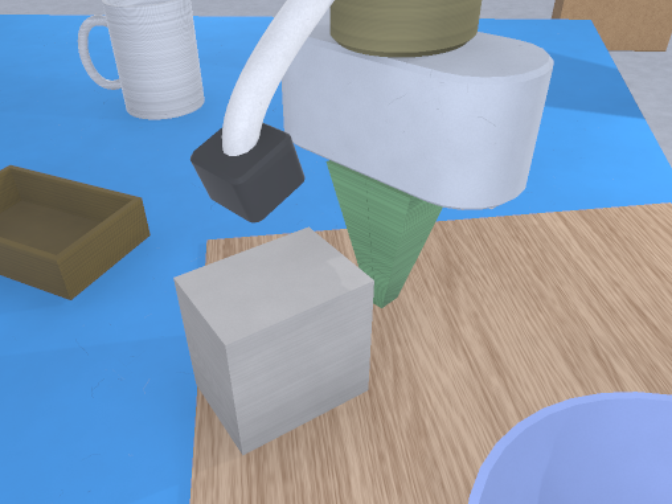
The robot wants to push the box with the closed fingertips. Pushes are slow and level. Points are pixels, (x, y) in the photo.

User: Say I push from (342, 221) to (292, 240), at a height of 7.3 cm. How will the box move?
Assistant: It slides, and turns counterclockwise by about 15° (seen from above).
